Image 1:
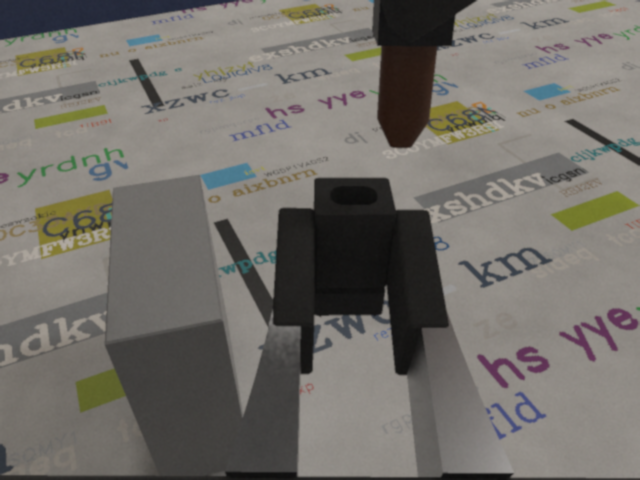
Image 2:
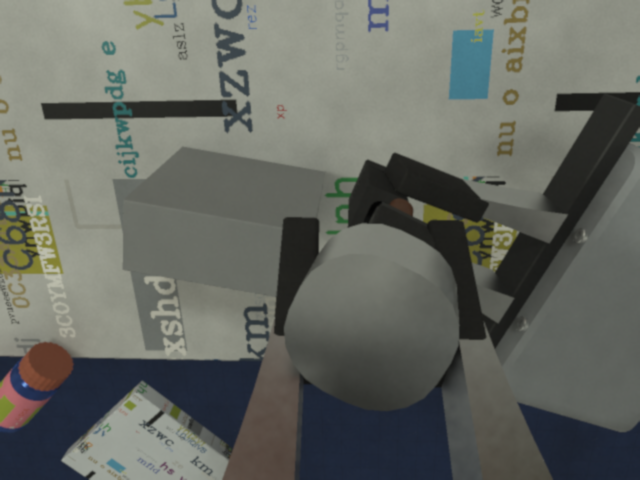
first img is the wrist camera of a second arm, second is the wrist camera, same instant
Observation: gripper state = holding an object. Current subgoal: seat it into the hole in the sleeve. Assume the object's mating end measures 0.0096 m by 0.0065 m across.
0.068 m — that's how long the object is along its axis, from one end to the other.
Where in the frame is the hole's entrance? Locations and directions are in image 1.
(353,195)

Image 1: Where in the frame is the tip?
(400,145)

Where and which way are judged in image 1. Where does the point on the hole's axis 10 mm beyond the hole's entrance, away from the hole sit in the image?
(356,153)

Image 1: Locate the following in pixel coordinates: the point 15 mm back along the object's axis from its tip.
(407,65)

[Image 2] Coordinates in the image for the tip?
(398,210)

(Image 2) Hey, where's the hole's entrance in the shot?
(377,217)

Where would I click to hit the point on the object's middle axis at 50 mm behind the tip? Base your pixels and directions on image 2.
(380,287)

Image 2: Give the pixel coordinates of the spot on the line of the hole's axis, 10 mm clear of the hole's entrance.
(379,229)

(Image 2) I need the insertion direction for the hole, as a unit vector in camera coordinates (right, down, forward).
[0.06, -0.38, 0.92]

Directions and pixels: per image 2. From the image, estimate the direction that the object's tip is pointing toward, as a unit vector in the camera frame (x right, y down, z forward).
[0.20, -0.33, 0.92]

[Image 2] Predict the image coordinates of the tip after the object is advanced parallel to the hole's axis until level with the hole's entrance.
(395,195)

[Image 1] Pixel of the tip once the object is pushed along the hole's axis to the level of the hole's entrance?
(393,200)

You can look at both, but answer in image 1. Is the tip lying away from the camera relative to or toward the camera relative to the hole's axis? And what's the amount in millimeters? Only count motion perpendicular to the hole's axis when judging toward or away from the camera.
toward, 1 mm

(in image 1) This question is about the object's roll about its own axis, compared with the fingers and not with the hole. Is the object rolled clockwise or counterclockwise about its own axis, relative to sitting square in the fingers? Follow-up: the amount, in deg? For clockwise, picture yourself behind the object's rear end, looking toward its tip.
clockwise, 23 degrees

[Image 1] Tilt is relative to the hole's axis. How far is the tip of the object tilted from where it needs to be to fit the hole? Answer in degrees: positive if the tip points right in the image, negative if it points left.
+2°

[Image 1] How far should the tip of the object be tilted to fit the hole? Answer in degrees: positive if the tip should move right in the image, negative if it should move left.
-2°

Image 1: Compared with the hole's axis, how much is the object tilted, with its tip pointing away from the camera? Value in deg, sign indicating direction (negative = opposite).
-8

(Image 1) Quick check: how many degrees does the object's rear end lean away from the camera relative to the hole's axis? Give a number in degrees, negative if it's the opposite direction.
+8

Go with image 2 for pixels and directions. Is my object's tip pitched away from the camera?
Yes.

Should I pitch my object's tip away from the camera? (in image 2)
No.
